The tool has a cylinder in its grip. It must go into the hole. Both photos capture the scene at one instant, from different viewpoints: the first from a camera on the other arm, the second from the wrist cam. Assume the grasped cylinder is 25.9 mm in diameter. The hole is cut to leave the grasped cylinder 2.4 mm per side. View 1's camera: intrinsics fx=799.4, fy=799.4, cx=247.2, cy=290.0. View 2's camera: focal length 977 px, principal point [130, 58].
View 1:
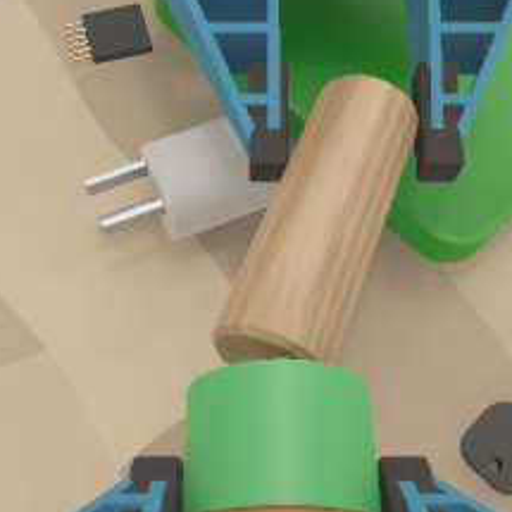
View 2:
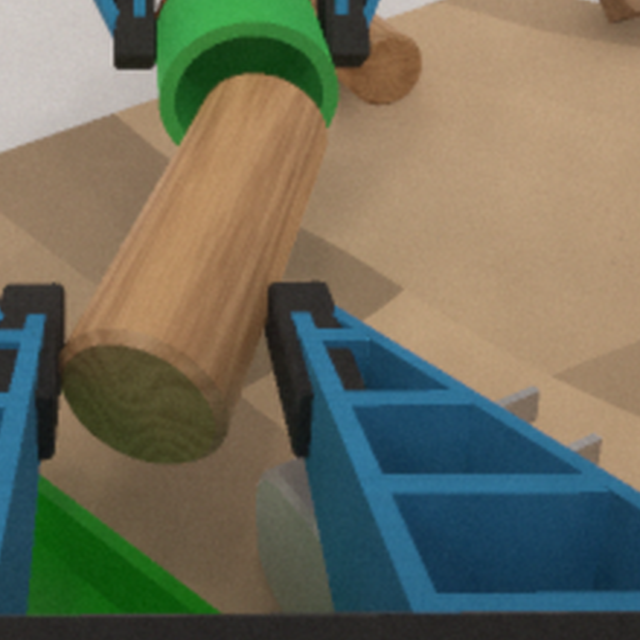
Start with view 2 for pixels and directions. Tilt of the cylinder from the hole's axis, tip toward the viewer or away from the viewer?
away
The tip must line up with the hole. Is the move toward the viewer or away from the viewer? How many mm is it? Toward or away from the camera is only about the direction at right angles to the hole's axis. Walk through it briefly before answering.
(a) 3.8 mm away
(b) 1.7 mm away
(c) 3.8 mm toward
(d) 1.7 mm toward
View 2: tip at [264, 126], hole at [248, 100]
View 1: tip at [265, 364], hole at [278, 397]
Let g be the gap along the axis, d the offset away from view 2's camera, and s the offset to the right in view 2
s ≈ 2.1 mm
In view 2 it looks 5.7 mm out along the axis: 0.56 g + 0.83 d - 0.01 s = 5.7
In view 1 it looks 6.8 mm out along the axis: 0.93 g - 0.36 d + 0.1 s = 6.8
Solving: g = 7.7 mm, d = 1.7 mm
Answer: d
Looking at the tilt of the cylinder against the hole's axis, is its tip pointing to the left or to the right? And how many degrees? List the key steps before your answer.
Tip at [264, 126]
50 mm back along its center line: [188, 292]
If it were straight, that would be at [304, 309]
The difference has a component of 110.0 px to the left
At about 6.32 px/mm, that's 110.0 / 6.32 = 17.4 mm
Its back end leans asin(17.4 / 50) = 20° that way, so its tip points to the right
Answer: right, 20°
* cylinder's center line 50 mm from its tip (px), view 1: [339, 182]
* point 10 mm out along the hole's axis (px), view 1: [277, 352]
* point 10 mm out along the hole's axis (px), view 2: [254, 128]
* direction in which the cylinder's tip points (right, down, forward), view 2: [0.35, -0.48, 0.81]
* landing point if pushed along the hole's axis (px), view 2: [259, 104]
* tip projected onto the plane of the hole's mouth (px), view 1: [266, 399]
